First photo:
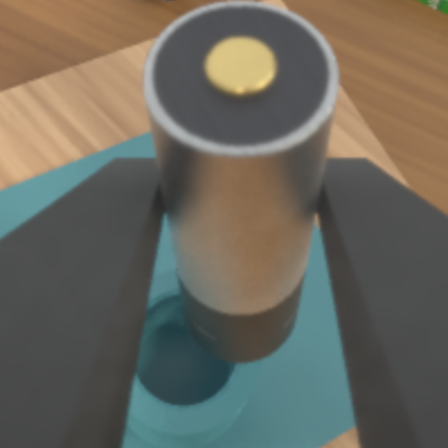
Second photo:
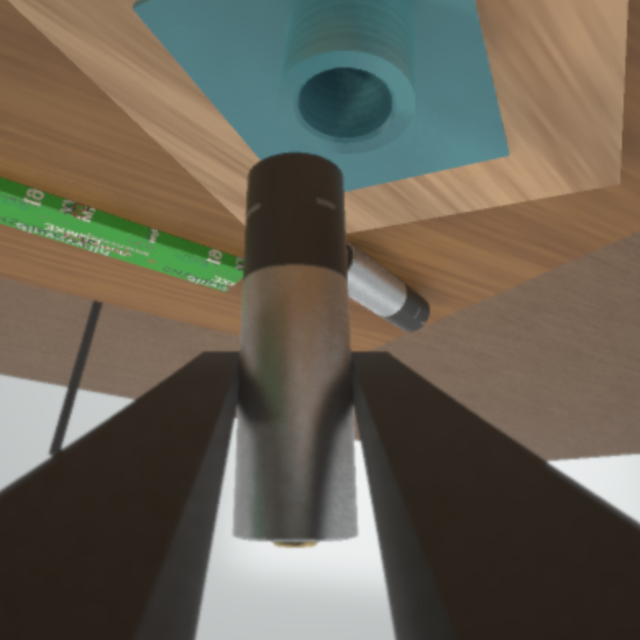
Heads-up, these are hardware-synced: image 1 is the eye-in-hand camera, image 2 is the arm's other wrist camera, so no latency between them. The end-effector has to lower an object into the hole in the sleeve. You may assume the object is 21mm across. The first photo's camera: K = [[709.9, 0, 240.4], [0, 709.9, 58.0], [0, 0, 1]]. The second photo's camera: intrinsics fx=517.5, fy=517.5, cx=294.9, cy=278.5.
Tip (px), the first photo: [240, 304]
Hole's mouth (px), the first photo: [185, 346]
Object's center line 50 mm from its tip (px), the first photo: [240, 165]
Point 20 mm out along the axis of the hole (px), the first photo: [188, 319]
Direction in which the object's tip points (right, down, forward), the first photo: [0.00, 0.63, 0.78]
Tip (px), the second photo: [295, 179]
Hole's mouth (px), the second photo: [344, 108]
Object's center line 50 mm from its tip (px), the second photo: [295, 414]
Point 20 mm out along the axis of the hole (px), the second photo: [339, 179]
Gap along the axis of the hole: 18.3 mm
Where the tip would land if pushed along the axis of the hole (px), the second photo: [302, 116]
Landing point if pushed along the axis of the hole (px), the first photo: [232, 329]
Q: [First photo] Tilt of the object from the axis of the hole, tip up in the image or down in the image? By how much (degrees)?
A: Down, 4°
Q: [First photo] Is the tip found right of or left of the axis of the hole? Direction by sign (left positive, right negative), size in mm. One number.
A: -9.4
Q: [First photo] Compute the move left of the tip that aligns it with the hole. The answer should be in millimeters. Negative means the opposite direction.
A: 9.4
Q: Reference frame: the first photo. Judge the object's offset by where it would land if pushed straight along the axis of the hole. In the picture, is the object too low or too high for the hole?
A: It's too high in the picture.
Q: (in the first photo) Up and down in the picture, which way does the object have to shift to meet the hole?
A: Down
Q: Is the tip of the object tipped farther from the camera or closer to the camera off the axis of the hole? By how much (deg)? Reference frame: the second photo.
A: Closer, 4°
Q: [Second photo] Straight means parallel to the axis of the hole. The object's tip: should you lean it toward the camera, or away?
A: away
